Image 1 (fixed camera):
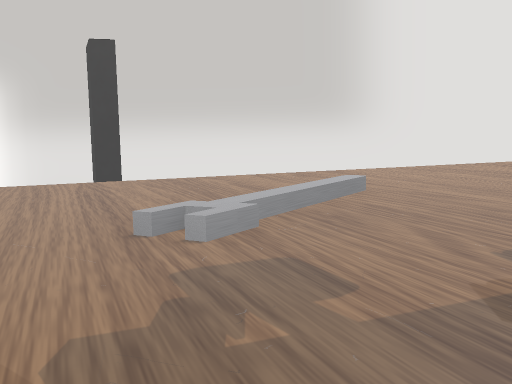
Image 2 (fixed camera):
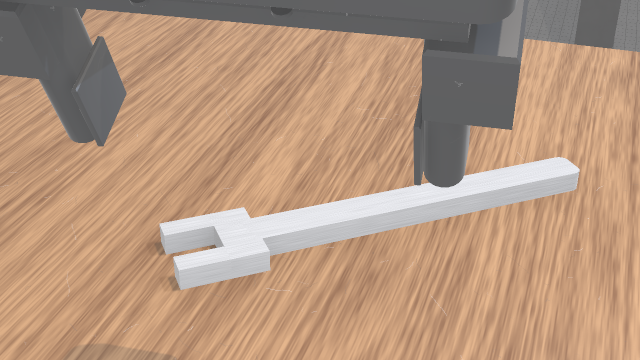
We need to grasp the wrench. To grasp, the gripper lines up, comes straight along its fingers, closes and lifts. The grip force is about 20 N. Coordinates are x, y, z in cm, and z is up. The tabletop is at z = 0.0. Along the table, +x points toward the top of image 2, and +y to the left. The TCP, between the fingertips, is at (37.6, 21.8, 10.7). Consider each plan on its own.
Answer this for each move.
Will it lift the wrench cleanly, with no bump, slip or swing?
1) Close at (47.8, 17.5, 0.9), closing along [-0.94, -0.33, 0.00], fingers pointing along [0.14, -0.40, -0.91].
Yes.
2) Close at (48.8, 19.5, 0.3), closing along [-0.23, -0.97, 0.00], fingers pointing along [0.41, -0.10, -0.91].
No.
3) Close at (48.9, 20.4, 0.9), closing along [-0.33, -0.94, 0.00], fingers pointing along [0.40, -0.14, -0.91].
No.
